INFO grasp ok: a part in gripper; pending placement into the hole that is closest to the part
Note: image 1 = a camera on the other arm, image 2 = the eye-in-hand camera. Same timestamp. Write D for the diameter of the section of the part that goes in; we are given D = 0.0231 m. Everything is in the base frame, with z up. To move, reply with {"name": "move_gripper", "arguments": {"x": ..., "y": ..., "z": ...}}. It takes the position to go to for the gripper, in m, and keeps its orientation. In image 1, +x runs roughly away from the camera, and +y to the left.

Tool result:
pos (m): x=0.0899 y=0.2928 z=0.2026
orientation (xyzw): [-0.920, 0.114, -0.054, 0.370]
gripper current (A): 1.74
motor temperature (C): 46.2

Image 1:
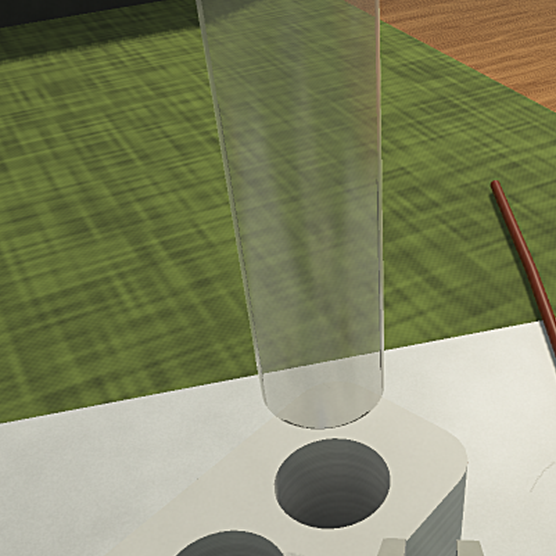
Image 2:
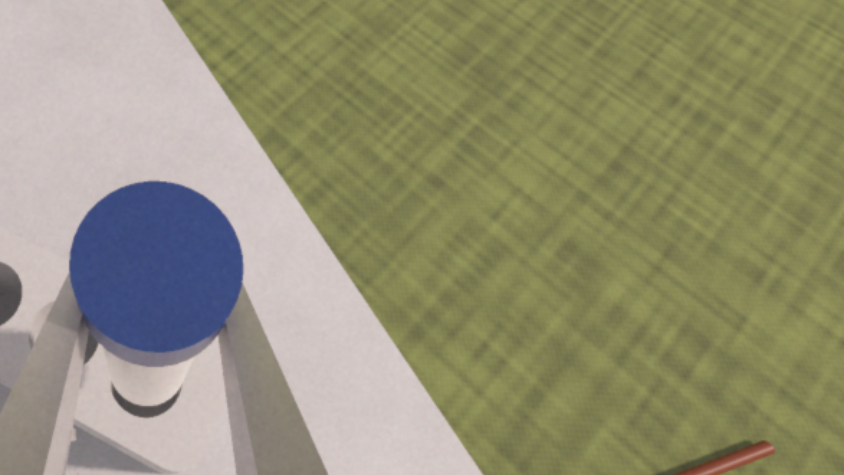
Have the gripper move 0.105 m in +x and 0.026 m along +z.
{"name": "move_gripper", "arguments": {"x": 0.1949, "y": 0.2928, "z": 0.2286}}
